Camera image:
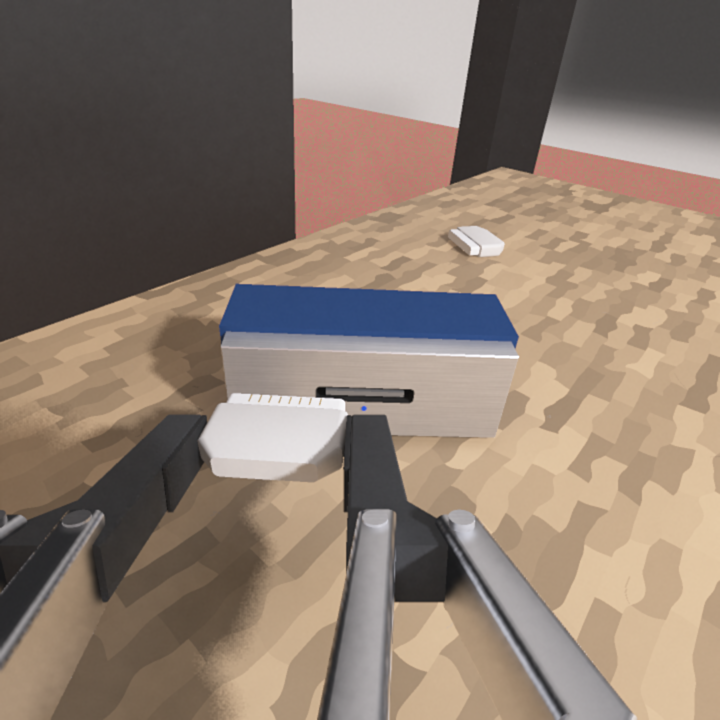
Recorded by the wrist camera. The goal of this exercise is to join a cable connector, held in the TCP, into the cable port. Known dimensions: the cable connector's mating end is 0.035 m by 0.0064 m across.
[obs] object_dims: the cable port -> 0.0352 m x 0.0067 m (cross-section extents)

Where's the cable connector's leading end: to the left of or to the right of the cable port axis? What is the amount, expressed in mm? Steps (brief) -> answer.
Leading end at (287, 404), cable port at (365, 395)
Gap along the axis ≈ 22.3 mm
Pushed straight in, it lands at (293, 361)
Its miss has a component of 72.6 px to the left
Scale that way ≈ 2.88 px/mm
Offset = 72.6 / 2.88 = 25.2 mm
Answer: Left, 25.2 mm
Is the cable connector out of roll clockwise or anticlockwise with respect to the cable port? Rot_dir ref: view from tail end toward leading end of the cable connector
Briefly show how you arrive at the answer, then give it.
Across its leading end, its midline runs from (230, 401) to (345, 407)
Matched to the cable port, that would run from (230, 398) to (345, 410)
So it's rolled about 3° anticlockwise
Answer: Anticlockwise
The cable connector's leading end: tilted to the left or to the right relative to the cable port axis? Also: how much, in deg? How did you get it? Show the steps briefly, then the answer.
Leading end at (287, 404)
20 mm back along its center line: (271, 448)
If it were straight, that would be at (280, 452)
The difference has a component of 8.8 px to the left
At about 3.76 px/mm, that's 8.8 / 3.76 = 2.3 mm
Its tail end leans asin(2.3 / 20) = 7° that way, so its leading end points to the right
Answer: Right, 7 degrees
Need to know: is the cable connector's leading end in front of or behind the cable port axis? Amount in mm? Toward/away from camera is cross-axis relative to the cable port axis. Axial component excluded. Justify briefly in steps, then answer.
Leading end at (287, 404), cable port at (365, 395)
Gap along the axis ≈ 22.3 mm
Pushed straight in, it lands at (293, 361)
Its miss has a component of 30.8 px toward the viewer
Scale that way ≈ 2.29 px/mm
Offset = 30.8 / 2.29 = 13.4 mm
Answer: In front, 13.4 mm
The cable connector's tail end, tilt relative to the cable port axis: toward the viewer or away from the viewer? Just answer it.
Toward
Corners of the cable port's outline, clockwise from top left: (315, 386), (415, 389), (412, 403), (315, 400)
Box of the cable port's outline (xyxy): [315, 386, 415, 403]
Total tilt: 7 degrees
